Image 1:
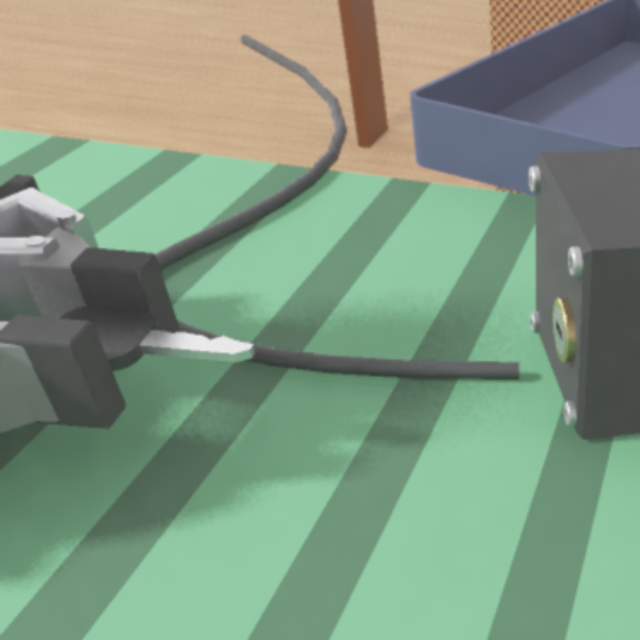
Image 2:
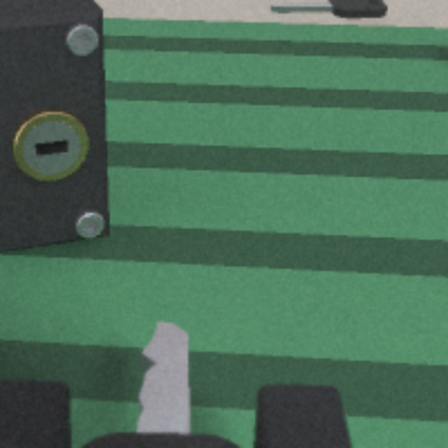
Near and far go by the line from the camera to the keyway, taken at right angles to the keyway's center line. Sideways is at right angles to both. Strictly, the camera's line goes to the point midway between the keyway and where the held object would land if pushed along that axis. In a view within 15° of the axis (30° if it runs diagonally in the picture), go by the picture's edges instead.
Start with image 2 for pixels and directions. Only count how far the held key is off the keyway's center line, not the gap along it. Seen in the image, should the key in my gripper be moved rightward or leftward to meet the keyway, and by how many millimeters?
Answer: Leftward, 2.9 mm
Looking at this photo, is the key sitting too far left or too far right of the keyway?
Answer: It's sitting too far right.
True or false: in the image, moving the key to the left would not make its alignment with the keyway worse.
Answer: True
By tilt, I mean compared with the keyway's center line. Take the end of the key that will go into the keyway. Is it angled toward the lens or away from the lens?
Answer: Away from the lens
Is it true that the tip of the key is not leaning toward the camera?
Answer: Yes
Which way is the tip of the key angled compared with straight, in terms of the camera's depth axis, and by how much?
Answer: Away from the camera, 7°
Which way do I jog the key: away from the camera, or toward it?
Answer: away
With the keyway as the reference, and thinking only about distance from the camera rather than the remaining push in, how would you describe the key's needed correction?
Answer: Further from the camera
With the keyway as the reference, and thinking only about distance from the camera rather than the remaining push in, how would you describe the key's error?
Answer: Closer to the camera than the target
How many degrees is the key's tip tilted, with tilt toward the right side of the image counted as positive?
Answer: 17°
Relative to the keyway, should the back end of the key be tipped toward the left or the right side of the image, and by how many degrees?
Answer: Toward the right side, 17 degrees
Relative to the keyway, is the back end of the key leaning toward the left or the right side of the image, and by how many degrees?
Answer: Toward the left side, 17 degrees
